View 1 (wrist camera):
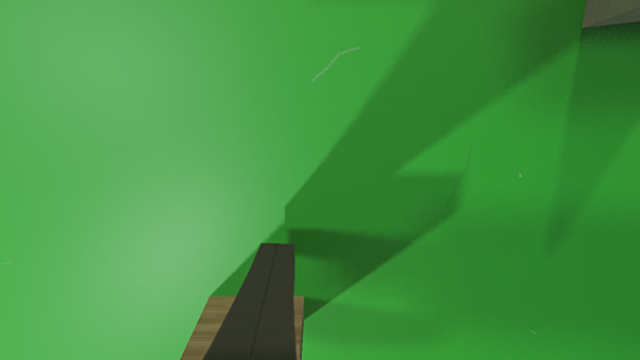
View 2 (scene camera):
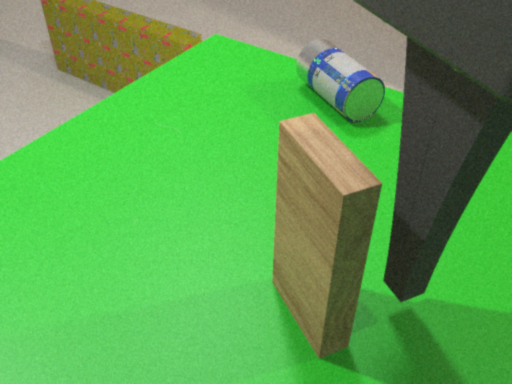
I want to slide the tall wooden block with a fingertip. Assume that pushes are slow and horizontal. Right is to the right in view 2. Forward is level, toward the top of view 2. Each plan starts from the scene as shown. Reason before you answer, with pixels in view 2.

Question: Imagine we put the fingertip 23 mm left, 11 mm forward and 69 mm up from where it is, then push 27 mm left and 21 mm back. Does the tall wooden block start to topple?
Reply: Center of mass: (316, 242)
Path: (371, 150) to (302, 185)
The push is 81 mm up, and the edge of the base is 8 mm past the center of mass.
Tipping takes table friction over about 0.1, and most tables have more.
Answer: Yes

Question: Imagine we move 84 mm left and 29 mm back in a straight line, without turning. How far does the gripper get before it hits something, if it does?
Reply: Path of the gripper's tip: (402, 289) to (211, 344)
Height above the table: 12 mm to 12 mm
After 25 mm, a finger hits the tall wooden block at (339, 139).
Answer: About 25 mm
